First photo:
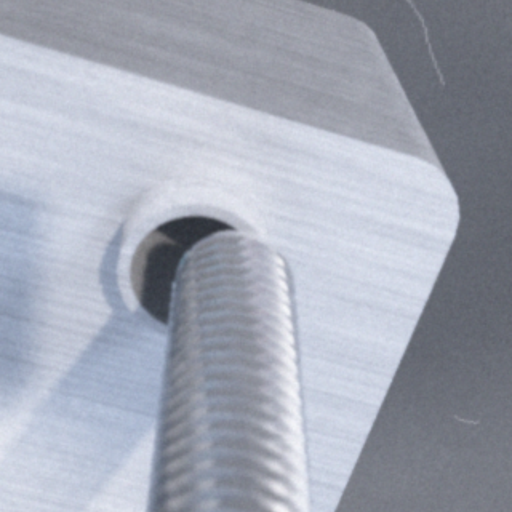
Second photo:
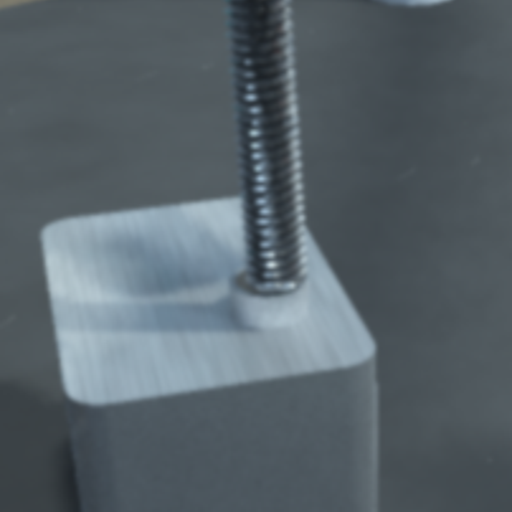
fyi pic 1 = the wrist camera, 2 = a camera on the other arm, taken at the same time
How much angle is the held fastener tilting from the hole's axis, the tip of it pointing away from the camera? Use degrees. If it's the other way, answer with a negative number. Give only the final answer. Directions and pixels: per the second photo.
-2

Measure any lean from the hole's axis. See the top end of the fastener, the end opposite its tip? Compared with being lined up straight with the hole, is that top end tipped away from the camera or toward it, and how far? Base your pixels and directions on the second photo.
Away from the camera, 2 degrees.

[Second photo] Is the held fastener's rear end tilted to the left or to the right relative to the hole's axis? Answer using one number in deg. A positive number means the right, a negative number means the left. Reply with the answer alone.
-1

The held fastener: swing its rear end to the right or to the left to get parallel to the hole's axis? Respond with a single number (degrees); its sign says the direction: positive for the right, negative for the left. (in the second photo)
1

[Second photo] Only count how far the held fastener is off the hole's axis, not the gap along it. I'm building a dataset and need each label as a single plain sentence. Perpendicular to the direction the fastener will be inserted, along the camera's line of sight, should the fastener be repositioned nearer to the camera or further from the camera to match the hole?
It should be repositioned further from the camera.

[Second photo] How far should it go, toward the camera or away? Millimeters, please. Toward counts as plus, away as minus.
-3 mm
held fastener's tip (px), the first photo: (234, 282)
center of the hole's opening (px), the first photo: (194, 274)
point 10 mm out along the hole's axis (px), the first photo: (194, 325)
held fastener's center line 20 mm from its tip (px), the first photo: (231, 397)
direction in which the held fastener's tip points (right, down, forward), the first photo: [0.02, -0.38, 0.93]
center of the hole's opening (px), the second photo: (267, 279)
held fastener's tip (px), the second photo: (277, 279)
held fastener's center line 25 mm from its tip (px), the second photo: (268, 155)
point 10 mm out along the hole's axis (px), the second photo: (265, 232)
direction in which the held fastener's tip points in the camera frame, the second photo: [0.04, 0.89, 0.45]
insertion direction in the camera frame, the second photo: [0.03, 0.88, 0.48]
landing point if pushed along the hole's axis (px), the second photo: (277, 286)
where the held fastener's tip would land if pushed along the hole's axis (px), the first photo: (233, 274)

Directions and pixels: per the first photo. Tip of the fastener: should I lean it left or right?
Left.
